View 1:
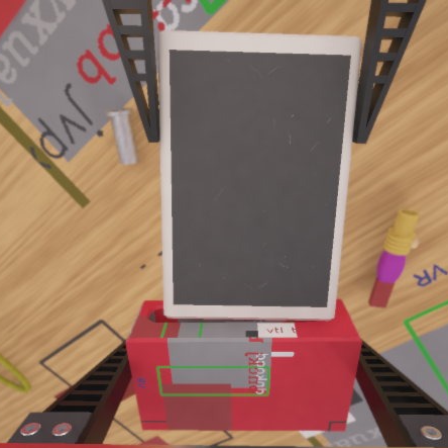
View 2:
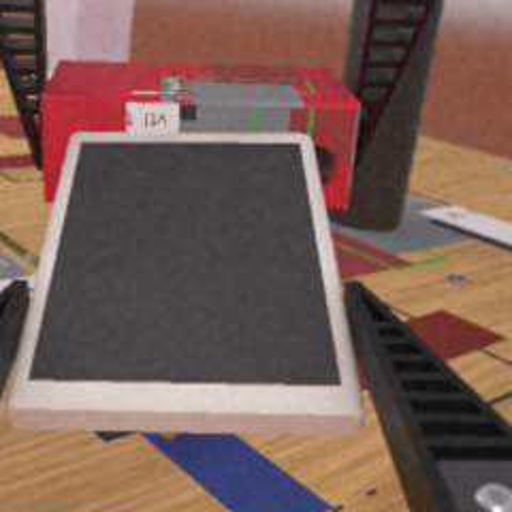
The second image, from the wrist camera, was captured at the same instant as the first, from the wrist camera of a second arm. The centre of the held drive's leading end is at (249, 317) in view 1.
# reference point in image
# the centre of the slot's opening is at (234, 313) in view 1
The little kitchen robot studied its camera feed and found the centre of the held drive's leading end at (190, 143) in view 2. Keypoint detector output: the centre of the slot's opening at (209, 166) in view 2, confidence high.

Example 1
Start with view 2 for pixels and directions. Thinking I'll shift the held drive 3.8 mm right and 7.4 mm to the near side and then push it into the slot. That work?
No. That move goes the wrong way. Tilt the held drive's back end 5° right and 14° to the near side, pivoting on its leading end. Turn it 2° clockwise, as seen from its back end. Move the held drive 3.8 mm right and 7.4 mm to the far side. Then slide it straight in.
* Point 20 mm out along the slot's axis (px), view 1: (233, 262)
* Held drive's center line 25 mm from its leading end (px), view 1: (251, 244)
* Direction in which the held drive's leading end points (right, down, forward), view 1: [-0.02, 0.96, 0.27]
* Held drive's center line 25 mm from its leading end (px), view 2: (188, 204)
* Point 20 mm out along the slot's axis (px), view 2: (214, 195)
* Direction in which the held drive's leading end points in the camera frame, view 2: [0.04, -0.62, 0.78]
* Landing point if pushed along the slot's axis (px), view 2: (189, 141)
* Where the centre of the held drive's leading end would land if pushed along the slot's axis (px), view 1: (249, 322)
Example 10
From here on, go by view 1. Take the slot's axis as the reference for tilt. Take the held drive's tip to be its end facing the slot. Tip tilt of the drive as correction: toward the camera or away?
As correction, the tip should be tilted 15° away from the camera.
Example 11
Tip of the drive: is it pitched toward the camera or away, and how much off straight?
Toward, 15°
